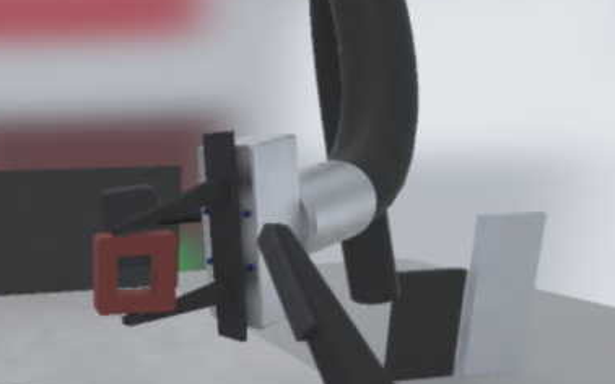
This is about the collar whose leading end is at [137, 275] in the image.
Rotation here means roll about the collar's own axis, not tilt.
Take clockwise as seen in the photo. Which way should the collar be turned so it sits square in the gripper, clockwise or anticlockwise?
anticlockwise

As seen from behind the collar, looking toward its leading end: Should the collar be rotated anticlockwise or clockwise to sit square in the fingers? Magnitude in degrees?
7° clockwise
